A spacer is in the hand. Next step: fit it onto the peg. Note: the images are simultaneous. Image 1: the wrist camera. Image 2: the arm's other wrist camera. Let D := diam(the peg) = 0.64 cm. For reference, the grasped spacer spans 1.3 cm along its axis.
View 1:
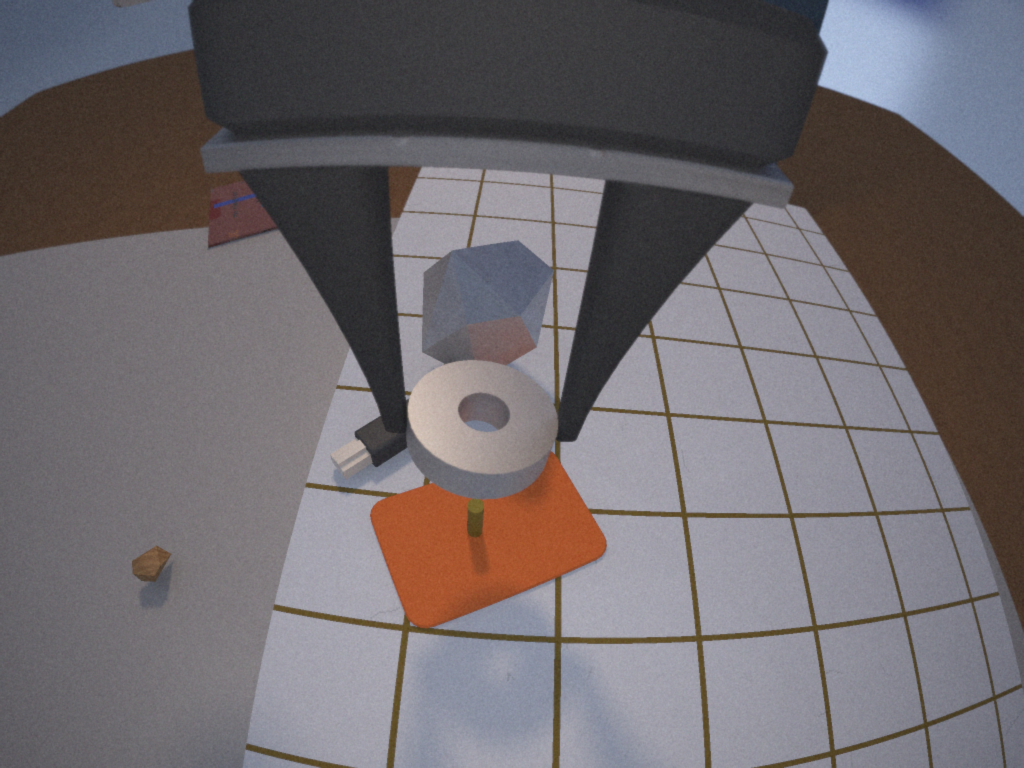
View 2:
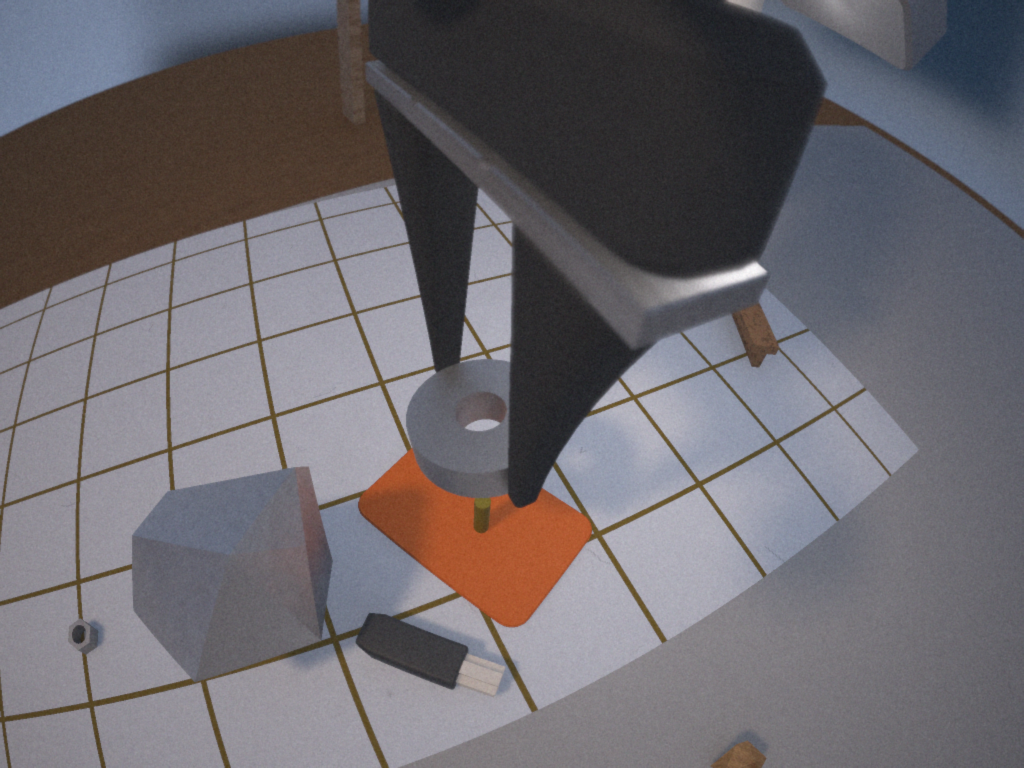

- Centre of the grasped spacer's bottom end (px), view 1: (478, 439)
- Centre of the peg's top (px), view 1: (475, 505)
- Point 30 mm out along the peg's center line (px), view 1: (477, 463)
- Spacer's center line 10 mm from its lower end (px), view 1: (482, 418)
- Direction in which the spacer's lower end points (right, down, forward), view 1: [-0.19, 0.70, 0.68]
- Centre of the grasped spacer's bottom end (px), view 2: (484, 438)
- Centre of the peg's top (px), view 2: (482, 501)
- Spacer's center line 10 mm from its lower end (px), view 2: (481, 417)
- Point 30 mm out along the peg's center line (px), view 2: (485, 459)
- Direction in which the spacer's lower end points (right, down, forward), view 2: [0.04, 0.70, 0.71]
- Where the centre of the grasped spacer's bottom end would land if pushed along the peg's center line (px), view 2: (480, 502)
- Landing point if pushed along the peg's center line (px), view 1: (475, 503)
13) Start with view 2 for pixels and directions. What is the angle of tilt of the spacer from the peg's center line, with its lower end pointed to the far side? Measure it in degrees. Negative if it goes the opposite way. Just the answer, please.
-3
